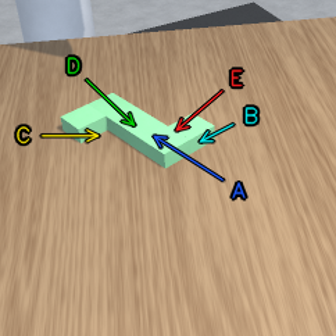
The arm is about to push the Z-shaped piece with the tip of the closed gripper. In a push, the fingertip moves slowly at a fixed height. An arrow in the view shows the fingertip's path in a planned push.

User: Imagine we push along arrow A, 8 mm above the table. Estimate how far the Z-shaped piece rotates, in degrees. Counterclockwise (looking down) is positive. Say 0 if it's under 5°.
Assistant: 0
